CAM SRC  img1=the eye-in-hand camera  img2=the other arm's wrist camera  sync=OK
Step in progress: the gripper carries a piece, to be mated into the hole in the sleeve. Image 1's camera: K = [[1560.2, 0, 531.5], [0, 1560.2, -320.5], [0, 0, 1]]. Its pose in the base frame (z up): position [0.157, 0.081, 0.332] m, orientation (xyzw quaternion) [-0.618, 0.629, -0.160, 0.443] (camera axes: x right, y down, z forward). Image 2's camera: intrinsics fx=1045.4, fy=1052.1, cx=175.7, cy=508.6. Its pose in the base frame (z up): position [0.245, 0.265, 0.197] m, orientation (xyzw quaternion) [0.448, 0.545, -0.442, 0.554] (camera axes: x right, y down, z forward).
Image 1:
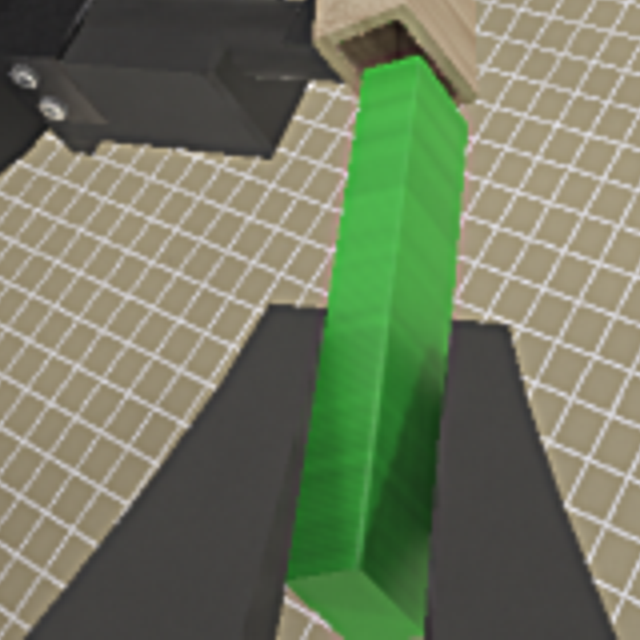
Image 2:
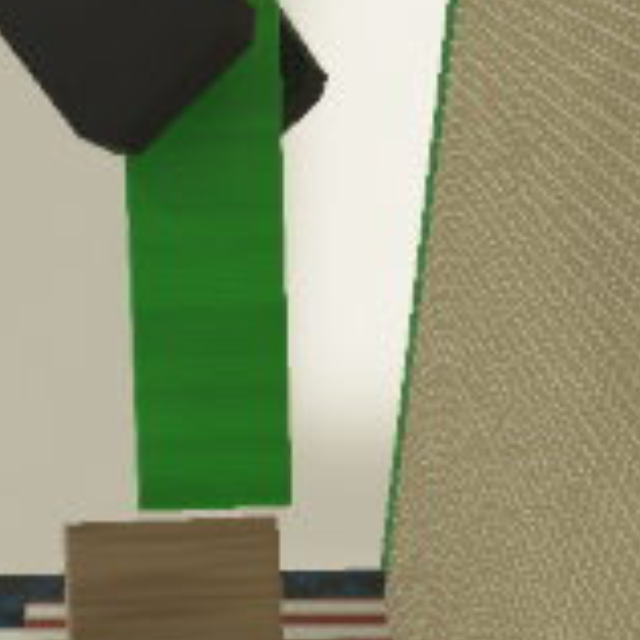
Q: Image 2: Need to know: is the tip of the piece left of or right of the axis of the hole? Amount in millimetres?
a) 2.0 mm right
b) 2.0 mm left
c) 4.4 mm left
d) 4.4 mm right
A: d
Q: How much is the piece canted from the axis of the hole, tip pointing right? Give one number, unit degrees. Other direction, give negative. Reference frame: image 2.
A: 0
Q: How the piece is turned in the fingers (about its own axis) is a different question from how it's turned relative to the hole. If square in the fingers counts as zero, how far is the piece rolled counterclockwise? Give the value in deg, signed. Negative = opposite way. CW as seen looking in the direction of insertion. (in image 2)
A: 29
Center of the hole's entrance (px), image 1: [397, 70]
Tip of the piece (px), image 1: [416, 99]
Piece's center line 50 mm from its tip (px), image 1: [366, 521]
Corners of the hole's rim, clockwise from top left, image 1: [334, 45], [398, 19], [458, 95], [395, 119]
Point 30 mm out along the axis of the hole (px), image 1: [392, 290]
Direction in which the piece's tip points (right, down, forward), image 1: [0.04, -0.59, 0.81]
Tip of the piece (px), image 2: [212, 506]
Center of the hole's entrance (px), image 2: [166, 520]
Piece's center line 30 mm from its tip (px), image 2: [201, 179]
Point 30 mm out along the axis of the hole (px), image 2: [154, 200]
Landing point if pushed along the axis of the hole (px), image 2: [213, 519]
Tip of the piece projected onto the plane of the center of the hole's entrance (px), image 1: [416, 91]
